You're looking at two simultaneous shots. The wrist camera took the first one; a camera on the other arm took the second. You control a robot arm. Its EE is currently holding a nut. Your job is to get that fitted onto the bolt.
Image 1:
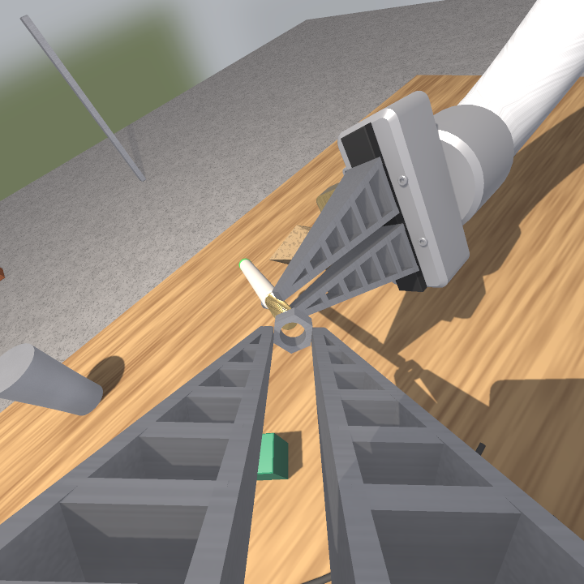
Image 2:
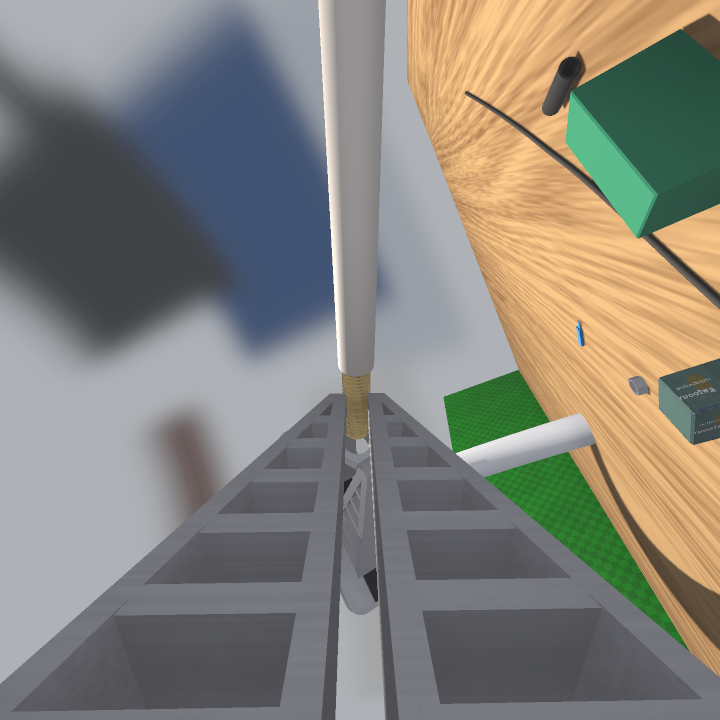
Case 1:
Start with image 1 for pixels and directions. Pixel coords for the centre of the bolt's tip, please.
(288, 320)

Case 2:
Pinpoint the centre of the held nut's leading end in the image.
(292, 326)

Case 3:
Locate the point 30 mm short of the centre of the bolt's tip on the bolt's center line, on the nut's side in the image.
(317, 357)

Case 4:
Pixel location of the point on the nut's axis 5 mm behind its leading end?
(292, 332)

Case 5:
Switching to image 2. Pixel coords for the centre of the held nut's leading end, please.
(357, 440)

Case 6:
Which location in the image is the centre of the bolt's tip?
(356, 429)

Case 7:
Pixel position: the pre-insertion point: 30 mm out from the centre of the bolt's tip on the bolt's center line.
(357, 481)

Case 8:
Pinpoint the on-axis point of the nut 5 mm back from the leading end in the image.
(355, 445)

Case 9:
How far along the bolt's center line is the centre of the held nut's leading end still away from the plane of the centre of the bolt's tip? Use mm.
5 mm

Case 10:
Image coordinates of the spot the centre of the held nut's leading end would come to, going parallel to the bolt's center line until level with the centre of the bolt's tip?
(356, 429)

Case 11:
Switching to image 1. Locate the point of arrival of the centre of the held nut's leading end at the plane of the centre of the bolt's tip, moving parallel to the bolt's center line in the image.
(288, 320)

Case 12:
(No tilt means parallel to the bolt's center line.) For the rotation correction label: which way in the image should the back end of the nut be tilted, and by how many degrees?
Right, 17°

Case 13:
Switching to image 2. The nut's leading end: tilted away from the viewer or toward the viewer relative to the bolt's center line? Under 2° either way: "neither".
toward

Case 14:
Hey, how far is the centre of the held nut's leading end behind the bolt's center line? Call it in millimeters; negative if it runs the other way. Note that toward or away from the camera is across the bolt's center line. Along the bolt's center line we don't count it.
0
